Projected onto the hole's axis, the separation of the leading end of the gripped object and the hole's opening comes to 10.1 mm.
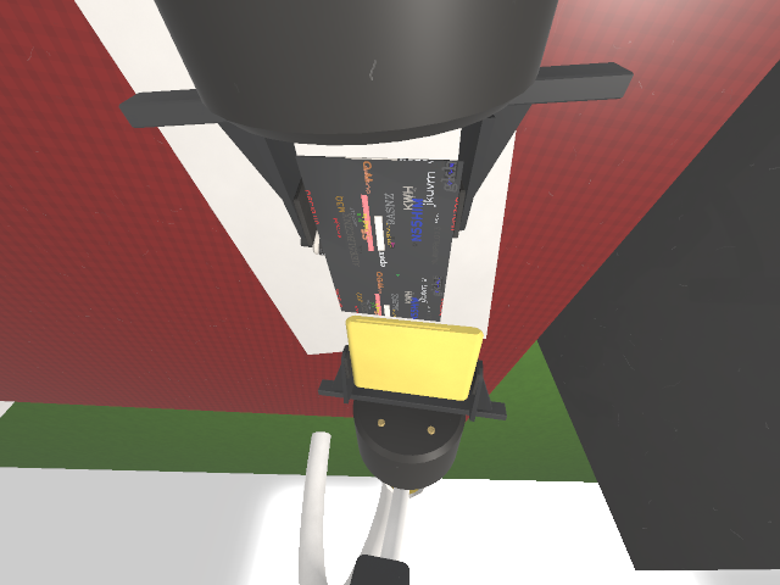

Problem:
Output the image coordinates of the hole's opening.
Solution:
(402, 324)

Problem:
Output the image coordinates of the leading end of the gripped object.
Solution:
(389, 316)

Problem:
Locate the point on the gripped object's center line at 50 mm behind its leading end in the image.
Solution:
(383, 245)

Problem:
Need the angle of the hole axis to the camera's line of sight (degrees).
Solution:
46°

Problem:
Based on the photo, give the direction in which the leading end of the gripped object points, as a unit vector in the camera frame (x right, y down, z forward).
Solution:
[0.05, 0.64, 0.77]

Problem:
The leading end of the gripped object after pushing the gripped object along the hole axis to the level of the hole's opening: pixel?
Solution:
(390, 329)

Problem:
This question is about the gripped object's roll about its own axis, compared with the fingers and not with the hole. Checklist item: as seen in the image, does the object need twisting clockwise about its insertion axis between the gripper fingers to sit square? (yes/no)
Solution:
No

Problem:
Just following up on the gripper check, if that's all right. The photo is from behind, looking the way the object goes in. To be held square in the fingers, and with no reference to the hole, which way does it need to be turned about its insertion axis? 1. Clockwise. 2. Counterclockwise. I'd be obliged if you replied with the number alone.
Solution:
2

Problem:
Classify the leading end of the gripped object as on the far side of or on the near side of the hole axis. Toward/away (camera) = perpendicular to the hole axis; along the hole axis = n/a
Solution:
Near side

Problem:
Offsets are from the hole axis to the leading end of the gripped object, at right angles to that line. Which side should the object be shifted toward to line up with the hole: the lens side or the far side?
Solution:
the far side

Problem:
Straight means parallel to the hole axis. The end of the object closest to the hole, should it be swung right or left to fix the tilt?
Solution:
It should be swung left.

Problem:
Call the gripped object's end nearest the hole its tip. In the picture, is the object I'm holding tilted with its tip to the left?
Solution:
No

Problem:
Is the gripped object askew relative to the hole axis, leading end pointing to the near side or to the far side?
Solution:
Far side

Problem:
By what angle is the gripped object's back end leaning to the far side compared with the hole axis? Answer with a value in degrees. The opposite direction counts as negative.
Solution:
-13
